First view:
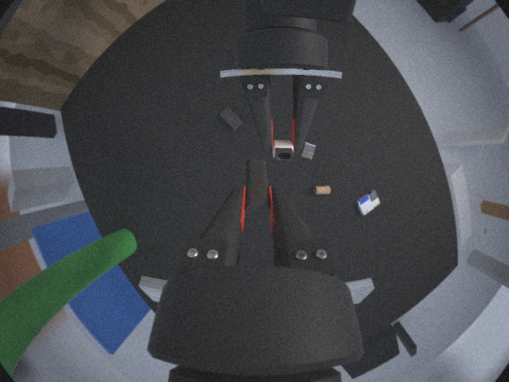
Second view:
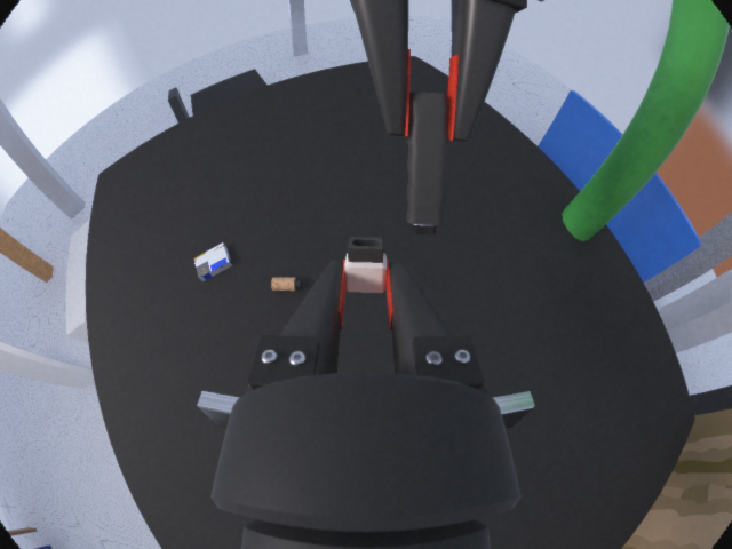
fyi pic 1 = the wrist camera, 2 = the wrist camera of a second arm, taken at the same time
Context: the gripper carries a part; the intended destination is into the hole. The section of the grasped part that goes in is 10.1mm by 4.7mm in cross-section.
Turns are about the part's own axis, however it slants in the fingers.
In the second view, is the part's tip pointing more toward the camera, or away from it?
away
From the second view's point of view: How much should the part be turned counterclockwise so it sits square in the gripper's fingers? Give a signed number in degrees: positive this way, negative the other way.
4
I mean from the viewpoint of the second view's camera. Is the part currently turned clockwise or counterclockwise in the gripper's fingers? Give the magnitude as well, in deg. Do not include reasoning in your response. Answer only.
clockwise, 4°
